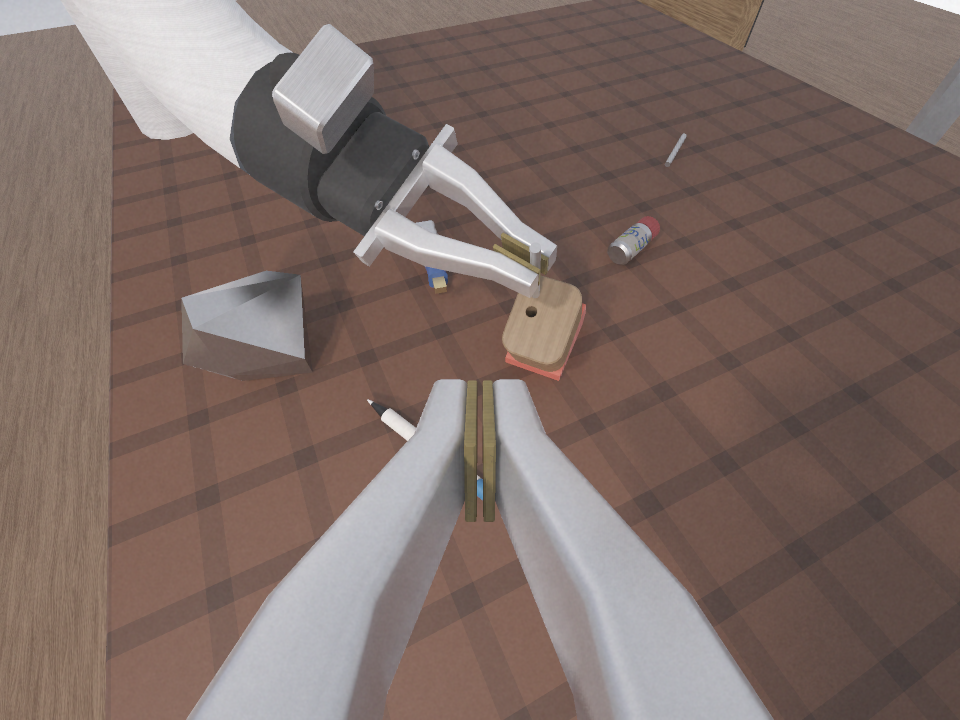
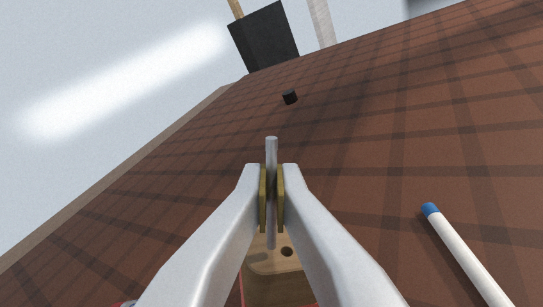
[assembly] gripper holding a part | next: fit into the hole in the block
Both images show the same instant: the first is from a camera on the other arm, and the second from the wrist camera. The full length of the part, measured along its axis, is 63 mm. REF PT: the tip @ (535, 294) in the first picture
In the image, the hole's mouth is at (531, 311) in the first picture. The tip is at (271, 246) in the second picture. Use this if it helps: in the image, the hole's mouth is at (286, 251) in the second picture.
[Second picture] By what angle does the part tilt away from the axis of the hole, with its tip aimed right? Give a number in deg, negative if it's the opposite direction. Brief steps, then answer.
Tip at (271, 246)
50 mm back along its center line: (271, 164)
If it were straight, that would be at (280, 167)
The difference has a component of 10.0 px left
At about 2.18 px/mm, that's 10.0 / 2.18 = 4.6 mm
Its back end leans asin(4.6 / 50) = 5° that way, so its tip points right
So: +5
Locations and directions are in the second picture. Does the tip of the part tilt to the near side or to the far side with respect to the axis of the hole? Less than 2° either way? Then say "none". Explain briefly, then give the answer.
If it were straight, the part would be seen about 41° from end-on
It's seen about 44° from end-on
Its back end leans 44 - 41 = 3° to the far side, so its tip points to the near side
So: Near side
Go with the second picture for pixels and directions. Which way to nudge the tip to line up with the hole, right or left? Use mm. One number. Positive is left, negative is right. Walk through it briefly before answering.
Tip at (271, 246), hole at (286, 251)
Gap along the axis ≈ 5.9 mm
Pushed straight in, it lands at (270, 253)
Its miss has a component of 15.6 px left
Scale that way ≈ 1.77 px/mm
Offset = 15.6 / 1.77 = 8.8 mm
So: -8.8
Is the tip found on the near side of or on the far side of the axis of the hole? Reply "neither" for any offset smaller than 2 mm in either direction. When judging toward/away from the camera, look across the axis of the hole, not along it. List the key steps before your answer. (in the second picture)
The second picture: tip at (271, 246), hole at (286, 251)
The first picture: tip at (535, 294), hole at (531, 311)
Let g be the gap along the axis, d the offset away from the second picture's camera, and s the offset to the right in the second picture
s ≈ -8.8 mm
In the second picture it looks 0.7 mm out along the axis: 0.66 g + 0.75 d + 0.04 s = 0.7
In the first picture it looks 9.0 mm out along the axis: 0.28 g - 0.84 d - 0.47 s = 9.0
Solving: g = 5.9 mm, d = -3.8 mm
So: Near side
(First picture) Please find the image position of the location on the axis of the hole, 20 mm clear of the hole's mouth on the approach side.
(527, 302)
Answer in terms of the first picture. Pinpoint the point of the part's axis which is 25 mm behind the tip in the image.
(535, 278)
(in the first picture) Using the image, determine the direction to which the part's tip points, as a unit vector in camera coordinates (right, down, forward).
[0.12, 0.20, 0.97]
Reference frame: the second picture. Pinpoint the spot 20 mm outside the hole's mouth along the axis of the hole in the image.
(291, 224)
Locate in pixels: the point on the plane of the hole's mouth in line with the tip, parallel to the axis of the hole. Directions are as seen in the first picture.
(536, 296)
